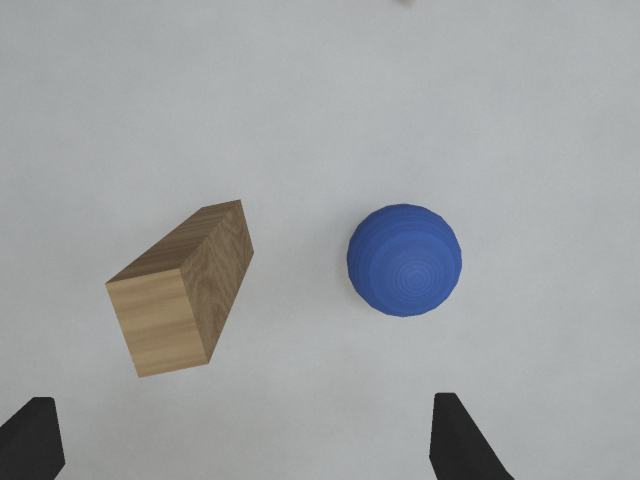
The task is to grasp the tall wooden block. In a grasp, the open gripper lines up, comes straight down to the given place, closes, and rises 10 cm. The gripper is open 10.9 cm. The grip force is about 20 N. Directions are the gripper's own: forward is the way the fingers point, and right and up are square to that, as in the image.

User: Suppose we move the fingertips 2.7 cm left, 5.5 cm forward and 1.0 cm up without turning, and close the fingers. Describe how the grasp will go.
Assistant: It's held firmly, and lifts cleanly.

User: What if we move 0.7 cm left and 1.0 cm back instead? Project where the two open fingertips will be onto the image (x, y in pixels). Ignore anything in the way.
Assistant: [14, 458] and [418, 452]

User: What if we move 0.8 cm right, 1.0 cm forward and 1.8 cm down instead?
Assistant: [109, 456] and [442, 451]

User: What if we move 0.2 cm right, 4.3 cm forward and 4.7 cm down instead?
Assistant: [138, 456] and [398, 452]
